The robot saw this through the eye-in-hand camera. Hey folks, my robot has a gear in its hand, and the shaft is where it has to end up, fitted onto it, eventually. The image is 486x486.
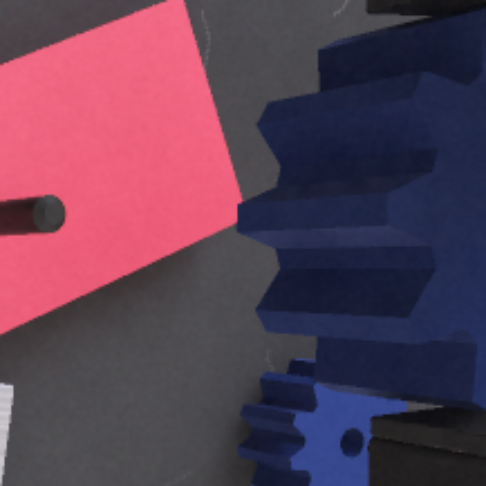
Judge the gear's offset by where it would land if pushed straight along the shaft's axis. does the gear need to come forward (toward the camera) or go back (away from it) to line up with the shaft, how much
back, 1.4 mm
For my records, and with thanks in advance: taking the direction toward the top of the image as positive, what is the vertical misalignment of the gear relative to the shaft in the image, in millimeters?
-3.2 mm
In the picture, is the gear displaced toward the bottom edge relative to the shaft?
Yes
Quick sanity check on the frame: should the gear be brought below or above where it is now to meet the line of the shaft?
Above
